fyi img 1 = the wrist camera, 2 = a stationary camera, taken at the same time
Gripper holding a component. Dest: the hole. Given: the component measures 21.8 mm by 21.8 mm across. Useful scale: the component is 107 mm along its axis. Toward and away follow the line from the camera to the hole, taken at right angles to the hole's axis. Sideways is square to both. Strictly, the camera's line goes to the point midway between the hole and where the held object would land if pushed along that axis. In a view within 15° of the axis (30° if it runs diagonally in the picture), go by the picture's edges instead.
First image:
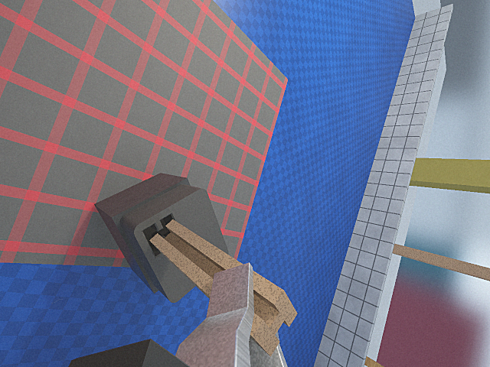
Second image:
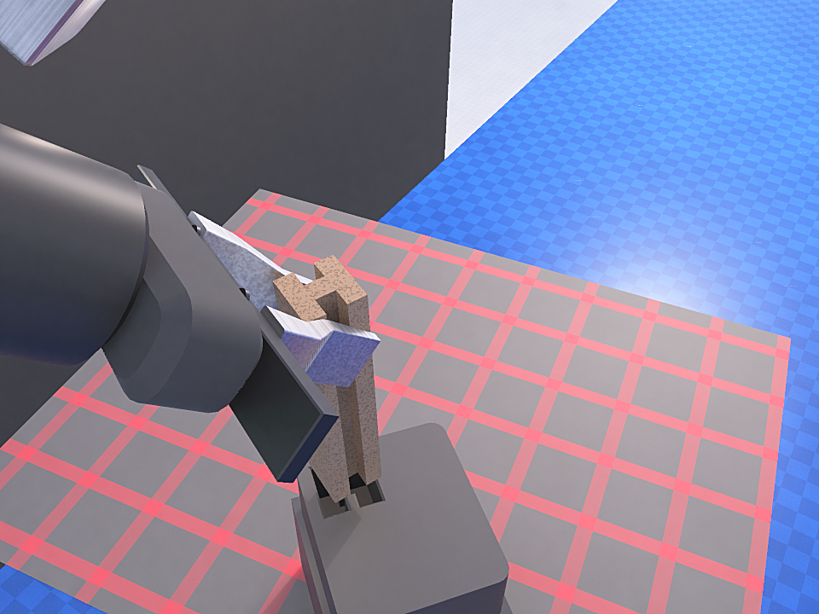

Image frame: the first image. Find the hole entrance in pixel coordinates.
(163, 235)
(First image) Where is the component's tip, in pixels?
(169, 238)
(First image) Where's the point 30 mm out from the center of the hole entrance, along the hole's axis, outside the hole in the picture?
(182, 246)
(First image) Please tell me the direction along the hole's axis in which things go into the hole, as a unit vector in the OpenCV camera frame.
[-0.69, -0.11, 0.72]
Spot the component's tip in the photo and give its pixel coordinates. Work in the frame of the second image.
(345, 470)
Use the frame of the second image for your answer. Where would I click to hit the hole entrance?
(346, 483)
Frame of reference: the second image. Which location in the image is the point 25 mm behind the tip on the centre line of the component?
(340, 436)
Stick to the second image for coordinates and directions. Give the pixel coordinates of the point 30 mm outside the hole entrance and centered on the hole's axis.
(342, 440)
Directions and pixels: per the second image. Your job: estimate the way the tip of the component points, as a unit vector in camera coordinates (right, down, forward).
[0.01, 0.68, 0.73]
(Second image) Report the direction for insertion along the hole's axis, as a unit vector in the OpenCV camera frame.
[-0.02, 0.73, 0.69]
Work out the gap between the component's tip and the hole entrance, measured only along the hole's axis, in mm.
9.8
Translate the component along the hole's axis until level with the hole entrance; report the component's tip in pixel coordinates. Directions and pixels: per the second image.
(346, 483)
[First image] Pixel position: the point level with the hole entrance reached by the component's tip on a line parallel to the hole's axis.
(163, 235)
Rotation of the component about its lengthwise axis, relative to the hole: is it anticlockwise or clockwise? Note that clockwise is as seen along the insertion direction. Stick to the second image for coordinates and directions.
anticlockwise
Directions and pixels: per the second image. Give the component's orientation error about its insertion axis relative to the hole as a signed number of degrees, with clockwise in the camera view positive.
-14°
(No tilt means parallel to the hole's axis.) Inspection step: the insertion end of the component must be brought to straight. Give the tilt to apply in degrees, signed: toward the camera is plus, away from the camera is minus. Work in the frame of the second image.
3°
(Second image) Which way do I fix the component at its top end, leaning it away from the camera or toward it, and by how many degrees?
Away from the camera, 3°
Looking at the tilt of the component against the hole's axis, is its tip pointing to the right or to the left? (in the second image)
right
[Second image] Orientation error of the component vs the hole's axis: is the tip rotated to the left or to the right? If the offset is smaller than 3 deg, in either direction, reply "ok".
ok
